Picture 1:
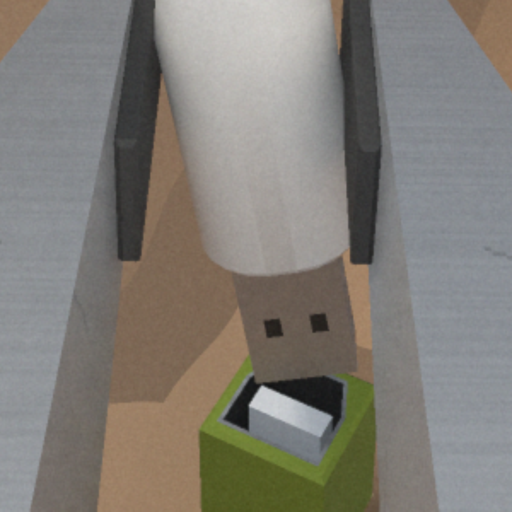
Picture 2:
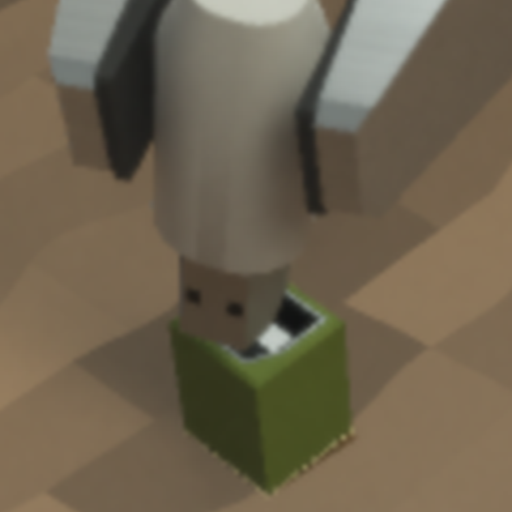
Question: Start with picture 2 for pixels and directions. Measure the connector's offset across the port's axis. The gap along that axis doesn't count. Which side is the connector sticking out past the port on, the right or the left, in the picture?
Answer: left
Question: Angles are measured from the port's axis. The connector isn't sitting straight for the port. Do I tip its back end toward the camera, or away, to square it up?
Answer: Away
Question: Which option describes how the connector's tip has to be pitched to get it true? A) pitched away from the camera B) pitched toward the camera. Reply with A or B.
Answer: B
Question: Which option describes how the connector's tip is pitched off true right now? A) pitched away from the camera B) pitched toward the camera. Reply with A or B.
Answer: A
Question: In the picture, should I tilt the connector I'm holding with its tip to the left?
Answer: No
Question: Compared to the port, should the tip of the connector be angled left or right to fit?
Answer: Right.
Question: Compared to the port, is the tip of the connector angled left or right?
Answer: Left.
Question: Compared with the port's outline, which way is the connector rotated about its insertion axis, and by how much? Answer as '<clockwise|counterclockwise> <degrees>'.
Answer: counterclockwise 27
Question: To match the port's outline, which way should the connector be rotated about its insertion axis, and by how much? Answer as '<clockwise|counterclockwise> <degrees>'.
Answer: clockwise 27
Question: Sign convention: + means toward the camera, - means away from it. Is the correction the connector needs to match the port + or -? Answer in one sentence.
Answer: The correction is -.
